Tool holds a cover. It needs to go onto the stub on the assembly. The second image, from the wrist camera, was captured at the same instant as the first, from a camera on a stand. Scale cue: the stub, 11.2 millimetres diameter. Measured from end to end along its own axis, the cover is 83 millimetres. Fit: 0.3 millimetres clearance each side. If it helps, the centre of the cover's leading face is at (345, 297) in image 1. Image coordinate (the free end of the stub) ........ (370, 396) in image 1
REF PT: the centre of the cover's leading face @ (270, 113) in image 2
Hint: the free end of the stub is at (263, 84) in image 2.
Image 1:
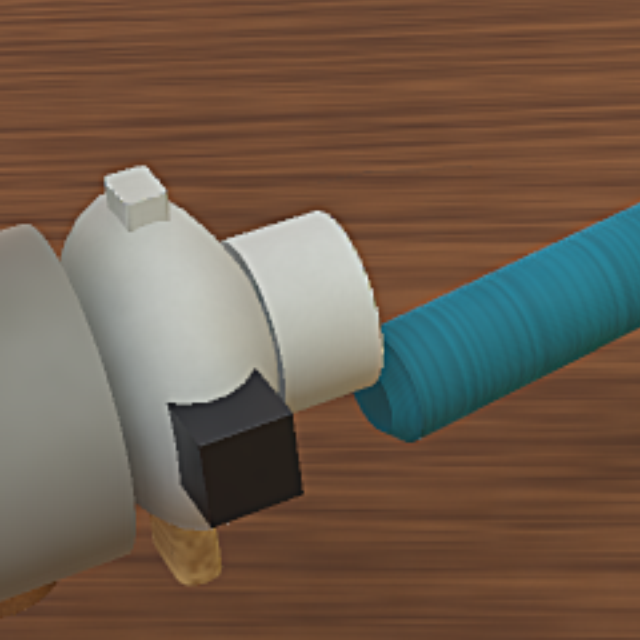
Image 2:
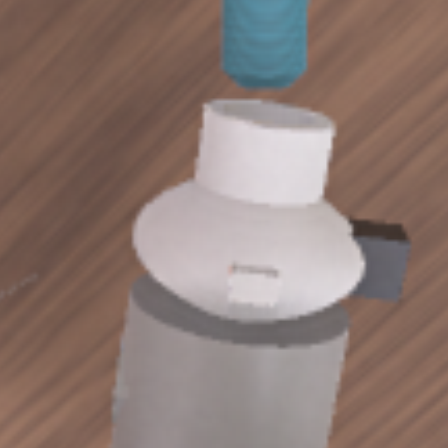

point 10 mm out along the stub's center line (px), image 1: (278, 441)
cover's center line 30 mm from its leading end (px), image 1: (23, 405)
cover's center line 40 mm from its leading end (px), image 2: (225, 400)
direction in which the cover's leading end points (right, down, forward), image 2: [0.14, -0.92, -0.36]
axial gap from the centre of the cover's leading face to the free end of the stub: 1.3 mm
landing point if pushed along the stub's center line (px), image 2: (270, 103)
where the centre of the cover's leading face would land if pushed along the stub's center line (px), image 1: (356, 292)
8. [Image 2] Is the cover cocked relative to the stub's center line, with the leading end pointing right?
yes
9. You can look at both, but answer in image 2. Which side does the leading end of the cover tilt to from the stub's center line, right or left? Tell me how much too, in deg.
right, 8°
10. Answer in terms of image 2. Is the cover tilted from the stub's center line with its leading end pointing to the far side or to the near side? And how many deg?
far side, 2°
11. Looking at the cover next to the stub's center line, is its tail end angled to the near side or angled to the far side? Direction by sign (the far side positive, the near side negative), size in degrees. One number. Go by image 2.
-2
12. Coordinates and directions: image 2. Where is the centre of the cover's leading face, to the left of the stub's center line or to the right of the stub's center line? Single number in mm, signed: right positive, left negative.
0.9
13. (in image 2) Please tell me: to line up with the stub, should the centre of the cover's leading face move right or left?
left
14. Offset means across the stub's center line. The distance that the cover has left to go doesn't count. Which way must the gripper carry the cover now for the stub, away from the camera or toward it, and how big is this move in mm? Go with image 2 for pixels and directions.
Away from the camera, 11.5 mm.
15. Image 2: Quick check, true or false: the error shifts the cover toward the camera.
True
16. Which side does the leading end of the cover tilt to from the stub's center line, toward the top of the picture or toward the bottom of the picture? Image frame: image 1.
down
